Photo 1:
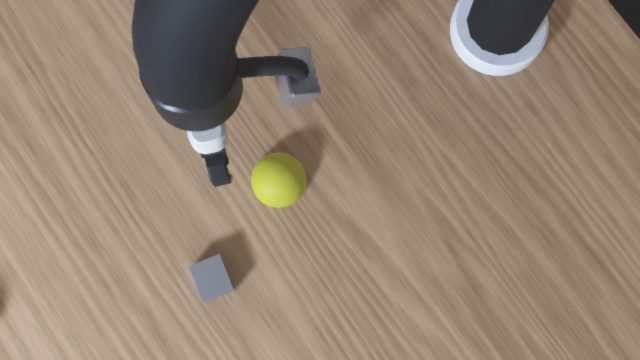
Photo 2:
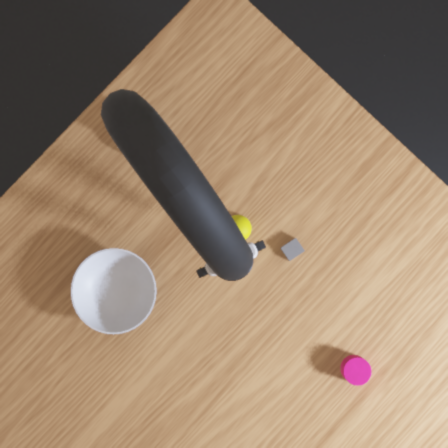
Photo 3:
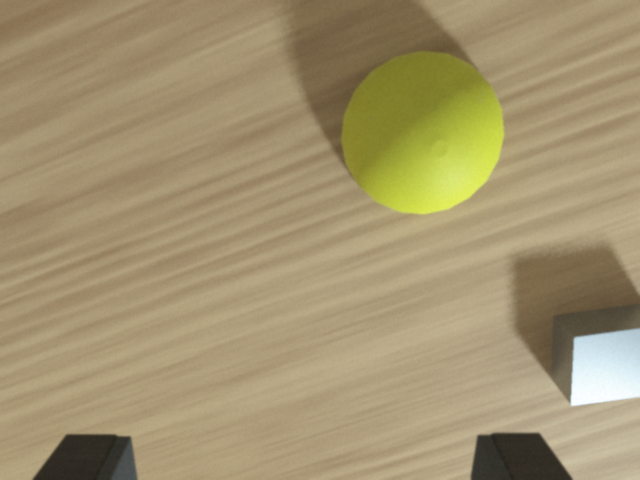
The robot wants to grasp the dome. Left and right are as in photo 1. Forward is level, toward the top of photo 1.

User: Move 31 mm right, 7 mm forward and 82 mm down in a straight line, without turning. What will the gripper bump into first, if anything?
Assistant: The dome
